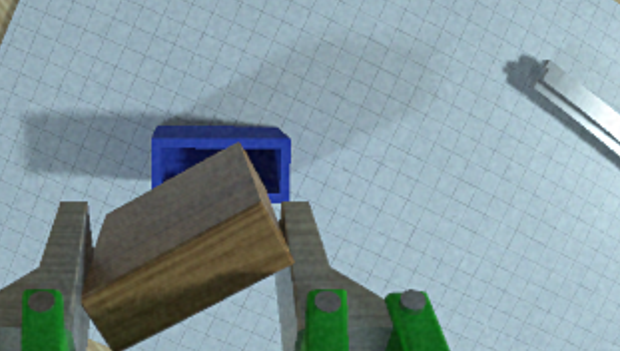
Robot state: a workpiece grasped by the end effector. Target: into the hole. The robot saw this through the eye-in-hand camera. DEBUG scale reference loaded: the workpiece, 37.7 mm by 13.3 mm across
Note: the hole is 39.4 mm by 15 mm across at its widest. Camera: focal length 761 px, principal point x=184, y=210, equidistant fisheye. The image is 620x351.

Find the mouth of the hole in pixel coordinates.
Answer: x=221, y=170
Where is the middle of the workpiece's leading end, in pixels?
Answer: x=184, y=200
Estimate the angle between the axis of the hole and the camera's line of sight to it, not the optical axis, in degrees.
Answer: 9
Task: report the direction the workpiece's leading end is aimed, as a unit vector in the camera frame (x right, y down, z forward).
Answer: [0.00, -0.28, 0.96]
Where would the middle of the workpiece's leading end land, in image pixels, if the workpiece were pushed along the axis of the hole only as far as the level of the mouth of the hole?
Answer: x=186, y=163
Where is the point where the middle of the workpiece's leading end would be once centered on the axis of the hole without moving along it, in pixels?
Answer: x=230, y=209
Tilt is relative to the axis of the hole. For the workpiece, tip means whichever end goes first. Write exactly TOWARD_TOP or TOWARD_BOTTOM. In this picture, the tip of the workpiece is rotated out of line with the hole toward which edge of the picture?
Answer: TOWARD_TOP
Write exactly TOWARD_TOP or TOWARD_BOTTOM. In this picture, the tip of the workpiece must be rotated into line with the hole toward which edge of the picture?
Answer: TOWARD_BOTTOM
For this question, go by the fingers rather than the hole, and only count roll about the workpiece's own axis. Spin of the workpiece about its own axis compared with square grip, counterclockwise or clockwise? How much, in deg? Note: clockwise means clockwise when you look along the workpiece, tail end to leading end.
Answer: 29° counterclockwise
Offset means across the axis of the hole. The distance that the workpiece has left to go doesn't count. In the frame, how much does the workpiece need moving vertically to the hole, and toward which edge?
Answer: 2 mm, toward the bottom edge
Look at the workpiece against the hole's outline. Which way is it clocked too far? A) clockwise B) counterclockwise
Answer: B
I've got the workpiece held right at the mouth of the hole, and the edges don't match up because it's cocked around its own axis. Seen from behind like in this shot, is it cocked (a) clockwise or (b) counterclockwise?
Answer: b
